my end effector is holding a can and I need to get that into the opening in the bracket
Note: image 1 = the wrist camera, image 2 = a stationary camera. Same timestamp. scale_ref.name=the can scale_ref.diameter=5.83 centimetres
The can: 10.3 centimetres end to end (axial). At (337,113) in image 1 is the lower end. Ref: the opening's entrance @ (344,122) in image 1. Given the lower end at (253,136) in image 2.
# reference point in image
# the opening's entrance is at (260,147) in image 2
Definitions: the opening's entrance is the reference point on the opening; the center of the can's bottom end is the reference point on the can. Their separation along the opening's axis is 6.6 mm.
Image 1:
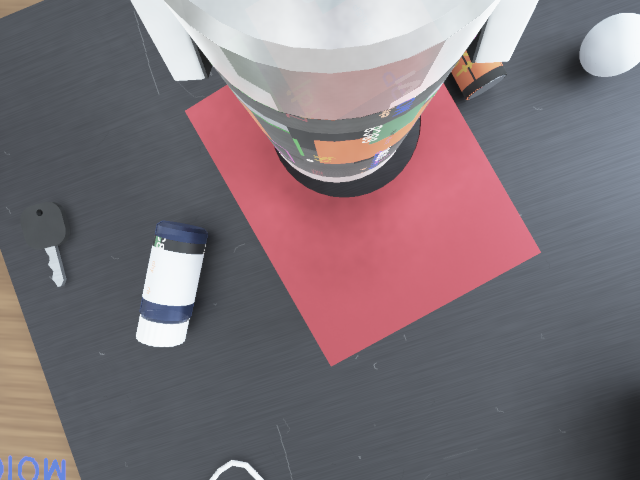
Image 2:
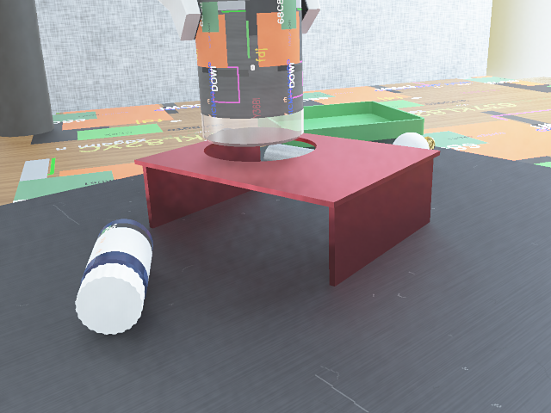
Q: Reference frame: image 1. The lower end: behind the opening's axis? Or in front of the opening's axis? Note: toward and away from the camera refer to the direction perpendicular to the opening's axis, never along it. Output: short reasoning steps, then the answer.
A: Image 1: lower end at (337,113), opening at (344,122)
Image 2: lower end at (253,136), opening at (260,147)
Let g be the gap along the axis, d the offset away from image 1's camera, and s the offset to the right in image 1
s ≈ -3.2 mm
In image 1 it looks 3.5 mm out along the axis: 0.29 g + 0.96 d + 0.03 s = 3.5
In image 2 it looks 6.5 mm out along the axis: 0.97 g + 0.22 d + 0.07 s = 6.5
Solving: g = 6.5 mm, d = 1.8 mm
Answer: behind
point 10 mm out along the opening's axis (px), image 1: (345,114)
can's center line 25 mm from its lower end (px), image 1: (336,88)
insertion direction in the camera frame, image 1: [0.06, -0.03, 1.00]
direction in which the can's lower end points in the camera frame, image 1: [0.06, -0.02, 1.00]
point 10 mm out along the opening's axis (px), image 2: (259,130)
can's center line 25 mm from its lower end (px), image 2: (251,92)
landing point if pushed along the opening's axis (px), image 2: (254,147)
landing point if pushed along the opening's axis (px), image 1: (337,118)
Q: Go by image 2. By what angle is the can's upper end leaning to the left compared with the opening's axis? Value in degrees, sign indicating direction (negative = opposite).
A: 0
